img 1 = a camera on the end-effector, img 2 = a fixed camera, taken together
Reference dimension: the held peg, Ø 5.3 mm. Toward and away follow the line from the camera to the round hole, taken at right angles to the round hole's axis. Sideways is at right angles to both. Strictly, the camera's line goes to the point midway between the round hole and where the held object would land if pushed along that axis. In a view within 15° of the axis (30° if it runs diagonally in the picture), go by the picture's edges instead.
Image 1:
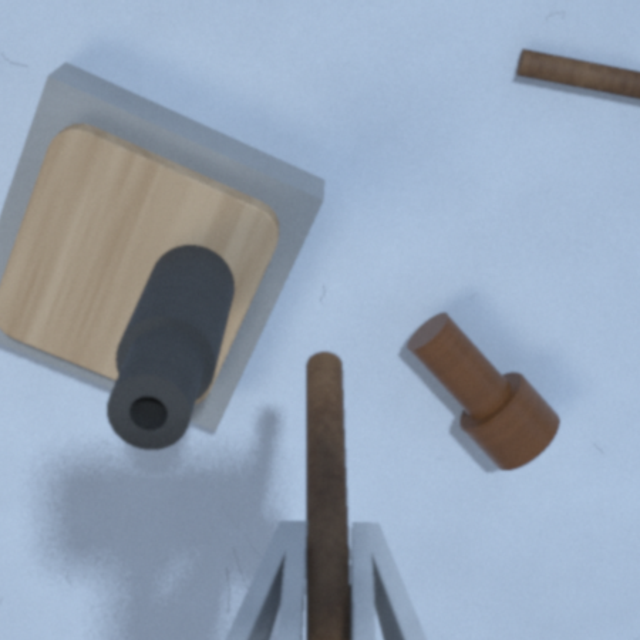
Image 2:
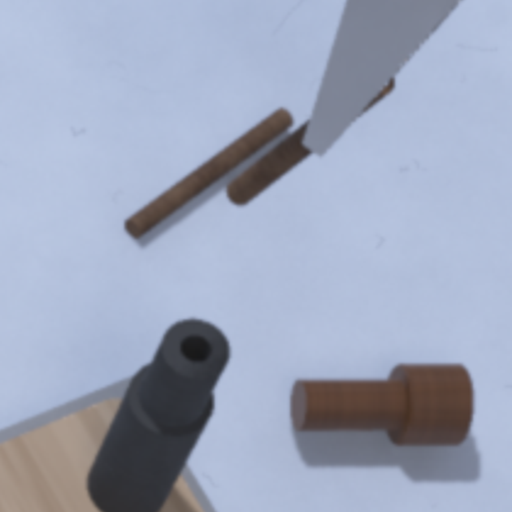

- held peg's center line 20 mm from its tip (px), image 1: (326, 463)
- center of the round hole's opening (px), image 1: (148, 413)
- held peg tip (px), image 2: (238, 193)
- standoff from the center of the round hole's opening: 9.1 mm
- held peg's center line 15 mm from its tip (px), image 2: (278, 161)
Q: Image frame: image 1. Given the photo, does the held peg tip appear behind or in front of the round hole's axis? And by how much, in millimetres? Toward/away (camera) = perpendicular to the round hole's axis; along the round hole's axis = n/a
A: 17.9 mm in front
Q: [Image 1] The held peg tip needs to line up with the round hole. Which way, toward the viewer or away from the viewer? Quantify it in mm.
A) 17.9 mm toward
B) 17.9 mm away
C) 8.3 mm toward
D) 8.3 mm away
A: B
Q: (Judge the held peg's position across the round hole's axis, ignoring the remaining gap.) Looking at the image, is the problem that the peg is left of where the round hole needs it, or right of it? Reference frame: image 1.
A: It's right of it.
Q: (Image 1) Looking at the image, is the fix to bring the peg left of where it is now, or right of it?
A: The fix is to bring it left.
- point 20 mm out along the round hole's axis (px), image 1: (127, 475)
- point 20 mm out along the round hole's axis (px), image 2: (223, 294)
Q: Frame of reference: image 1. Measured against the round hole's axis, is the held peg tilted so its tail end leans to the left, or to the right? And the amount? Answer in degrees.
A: 5 deg right
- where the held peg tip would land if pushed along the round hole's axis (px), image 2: (226, 219)
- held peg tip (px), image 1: (324, 365)
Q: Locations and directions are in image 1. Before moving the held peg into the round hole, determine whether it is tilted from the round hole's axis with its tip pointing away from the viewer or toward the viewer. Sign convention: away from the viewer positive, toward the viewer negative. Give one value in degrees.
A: -15
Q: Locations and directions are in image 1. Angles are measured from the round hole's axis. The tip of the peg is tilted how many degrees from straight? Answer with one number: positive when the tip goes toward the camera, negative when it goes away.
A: +15°
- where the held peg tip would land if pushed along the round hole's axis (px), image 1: (325, 341)
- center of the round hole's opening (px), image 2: (195, 348)
